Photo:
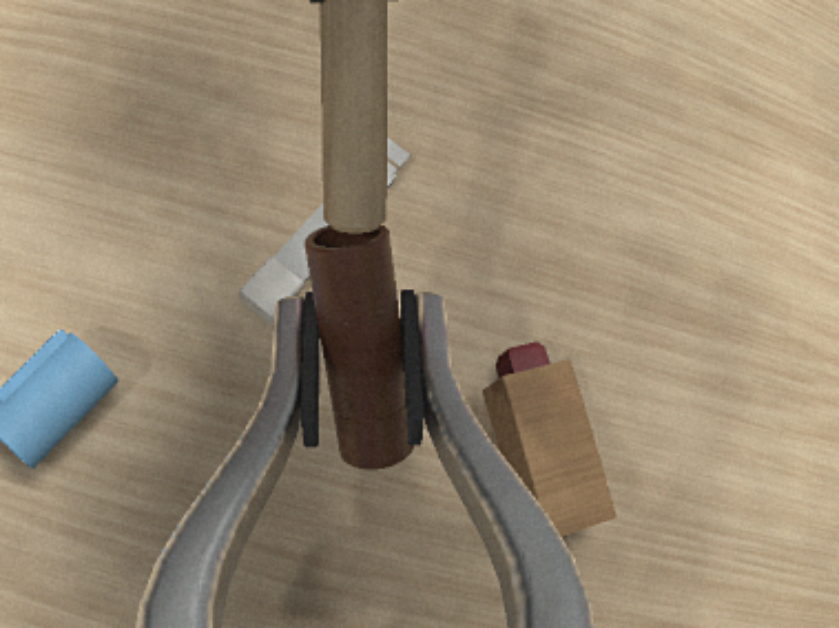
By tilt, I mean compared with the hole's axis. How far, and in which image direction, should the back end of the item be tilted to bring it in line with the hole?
8° to the left

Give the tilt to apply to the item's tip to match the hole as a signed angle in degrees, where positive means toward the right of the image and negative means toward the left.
+8°

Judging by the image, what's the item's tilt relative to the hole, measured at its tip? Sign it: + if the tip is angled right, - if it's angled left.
-8°

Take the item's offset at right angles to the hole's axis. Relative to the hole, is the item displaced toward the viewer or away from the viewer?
Toward the viewer

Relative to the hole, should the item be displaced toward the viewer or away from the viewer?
Away from the viewer

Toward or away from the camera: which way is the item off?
Toward the camera

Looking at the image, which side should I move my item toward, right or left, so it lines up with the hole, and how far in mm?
Left, 2 mm
